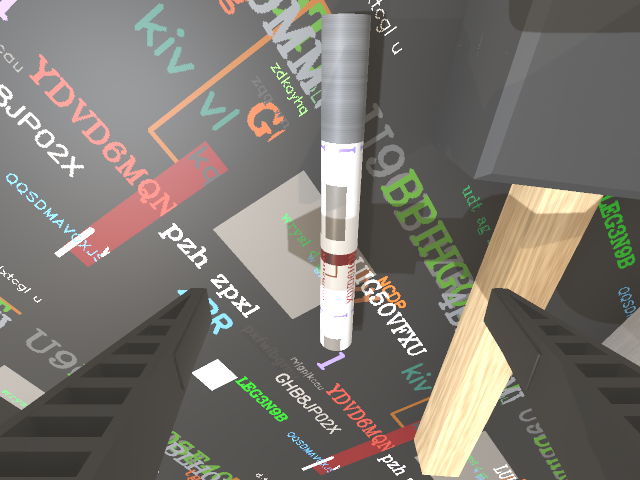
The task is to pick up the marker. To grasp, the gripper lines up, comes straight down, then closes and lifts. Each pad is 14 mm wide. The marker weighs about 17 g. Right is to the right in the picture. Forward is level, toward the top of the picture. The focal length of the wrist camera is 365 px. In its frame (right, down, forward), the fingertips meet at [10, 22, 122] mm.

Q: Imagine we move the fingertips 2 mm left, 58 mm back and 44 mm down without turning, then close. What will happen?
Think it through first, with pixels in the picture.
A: Open fingertips: [244, 341] and [424, 341]
Their height above the table: 6 mm
Way in: clear.
The fingers overlap it by 10 mm from their tips.
Width at the pads: 15 mm
Once gripped, the pads press on it head-on.
Weight: about 17 g
Center of mass: [340, 211], 70 mm horizontally from the middle of where it's gripped
The pads can hold that.
Answer: It's held firmly, and lifts cleanly.

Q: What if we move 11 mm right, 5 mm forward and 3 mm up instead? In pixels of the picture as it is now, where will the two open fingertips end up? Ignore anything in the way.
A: [240, 296] and [529, 296]

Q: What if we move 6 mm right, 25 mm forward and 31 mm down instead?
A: [237, 201] and [482, 201]

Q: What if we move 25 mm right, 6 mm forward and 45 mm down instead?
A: [292, 228] and [504, 228]

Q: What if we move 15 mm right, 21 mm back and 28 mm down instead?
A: [268, 303] and [484, 304]

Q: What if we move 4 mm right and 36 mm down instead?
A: [240, 252] and [461, 252]

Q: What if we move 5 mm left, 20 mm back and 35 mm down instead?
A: [226, 291] and [435, 291]

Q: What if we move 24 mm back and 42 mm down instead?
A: [240, 291] and [439, 291]
